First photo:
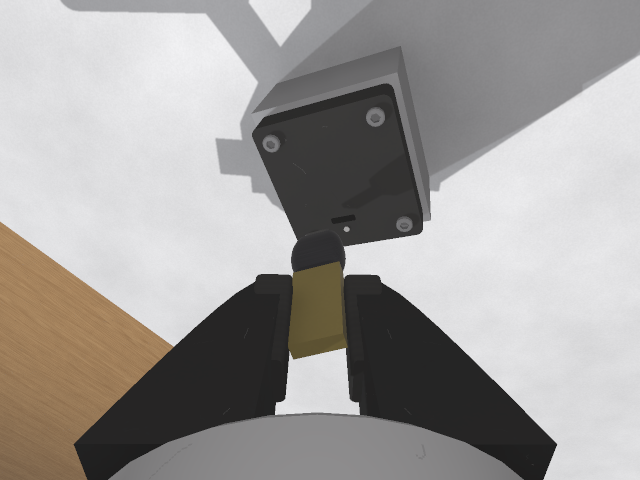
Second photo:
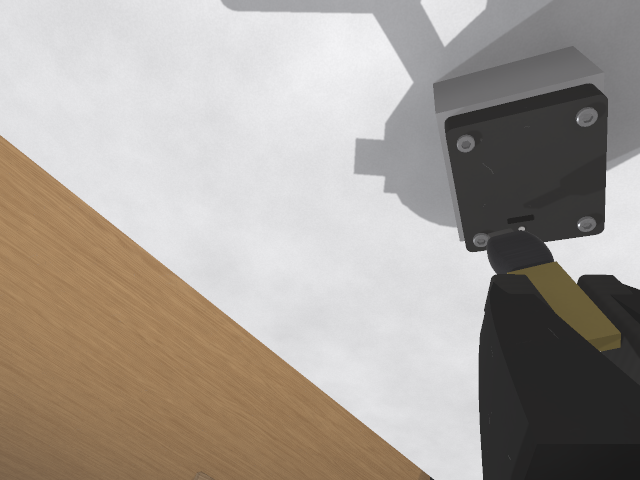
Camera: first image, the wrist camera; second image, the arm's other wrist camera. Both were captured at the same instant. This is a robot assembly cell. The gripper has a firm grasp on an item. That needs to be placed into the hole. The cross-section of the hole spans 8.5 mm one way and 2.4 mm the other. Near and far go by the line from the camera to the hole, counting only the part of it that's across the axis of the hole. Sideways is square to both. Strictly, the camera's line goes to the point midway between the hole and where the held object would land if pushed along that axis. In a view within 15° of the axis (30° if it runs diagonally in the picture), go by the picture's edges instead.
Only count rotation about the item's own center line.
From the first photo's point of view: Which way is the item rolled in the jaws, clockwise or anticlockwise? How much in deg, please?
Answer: 16.5° anticlockwise
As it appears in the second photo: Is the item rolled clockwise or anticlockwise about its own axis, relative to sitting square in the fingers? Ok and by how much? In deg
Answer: 16.5° anticlockwise
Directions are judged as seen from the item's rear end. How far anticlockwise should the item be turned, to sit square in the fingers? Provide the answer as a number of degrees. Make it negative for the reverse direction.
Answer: -16.5
